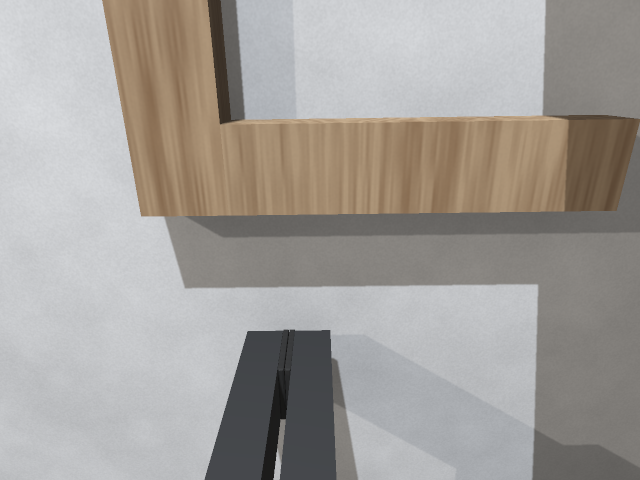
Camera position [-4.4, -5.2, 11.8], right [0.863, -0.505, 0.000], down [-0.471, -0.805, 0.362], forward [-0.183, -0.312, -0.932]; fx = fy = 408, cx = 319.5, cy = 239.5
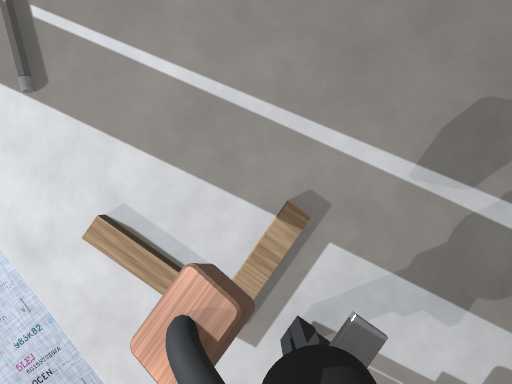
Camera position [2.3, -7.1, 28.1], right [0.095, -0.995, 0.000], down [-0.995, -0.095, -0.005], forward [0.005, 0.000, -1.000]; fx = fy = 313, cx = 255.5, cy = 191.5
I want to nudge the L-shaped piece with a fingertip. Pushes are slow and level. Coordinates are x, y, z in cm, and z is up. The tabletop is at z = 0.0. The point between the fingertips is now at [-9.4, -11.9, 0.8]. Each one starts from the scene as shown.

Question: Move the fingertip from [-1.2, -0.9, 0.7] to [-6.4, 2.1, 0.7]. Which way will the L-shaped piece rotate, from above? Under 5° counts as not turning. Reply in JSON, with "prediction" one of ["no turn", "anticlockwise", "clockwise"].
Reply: {"prediction": "anticlockwise"}

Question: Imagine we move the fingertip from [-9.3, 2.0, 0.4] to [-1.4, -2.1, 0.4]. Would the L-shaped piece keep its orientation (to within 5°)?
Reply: No.

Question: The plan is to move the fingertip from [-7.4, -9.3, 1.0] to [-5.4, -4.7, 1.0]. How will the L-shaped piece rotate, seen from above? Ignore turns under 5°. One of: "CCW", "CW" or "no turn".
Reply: no turn

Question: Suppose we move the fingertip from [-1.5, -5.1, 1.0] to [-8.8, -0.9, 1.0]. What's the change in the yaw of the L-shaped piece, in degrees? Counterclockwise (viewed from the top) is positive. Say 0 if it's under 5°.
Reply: 0

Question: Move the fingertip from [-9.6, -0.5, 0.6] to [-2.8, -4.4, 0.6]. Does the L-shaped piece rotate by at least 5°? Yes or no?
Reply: No

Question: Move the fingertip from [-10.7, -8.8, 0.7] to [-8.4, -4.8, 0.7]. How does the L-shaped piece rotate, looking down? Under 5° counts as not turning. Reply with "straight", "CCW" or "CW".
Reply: CW

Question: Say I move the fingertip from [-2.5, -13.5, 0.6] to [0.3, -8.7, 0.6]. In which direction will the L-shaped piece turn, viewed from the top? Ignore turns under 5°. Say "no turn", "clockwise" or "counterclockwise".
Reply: counterclockwise

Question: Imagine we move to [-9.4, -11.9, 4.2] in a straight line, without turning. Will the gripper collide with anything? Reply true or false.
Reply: false

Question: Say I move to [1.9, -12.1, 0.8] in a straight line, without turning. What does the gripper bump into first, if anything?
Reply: The L-shaped piece

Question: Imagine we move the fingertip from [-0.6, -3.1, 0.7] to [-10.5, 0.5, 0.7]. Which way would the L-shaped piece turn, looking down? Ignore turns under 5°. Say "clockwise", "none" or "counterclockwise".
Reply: counterclockwise

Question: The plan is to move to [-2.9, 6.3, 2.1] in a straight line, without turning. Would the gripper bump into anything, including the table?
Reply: Yes

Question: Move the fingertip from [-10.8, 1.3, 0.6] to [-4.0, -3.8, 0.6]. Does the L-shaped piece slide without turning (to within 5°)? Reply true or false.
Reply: true

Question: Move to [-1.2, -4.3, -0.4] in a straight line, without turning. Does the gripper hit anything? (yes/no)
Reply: yes

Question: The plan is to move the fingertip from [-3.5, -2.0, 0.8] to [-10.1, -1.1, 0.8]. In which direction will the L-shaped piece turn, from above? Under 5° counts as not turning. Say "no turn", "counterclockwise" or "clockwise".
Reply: counterclockwise
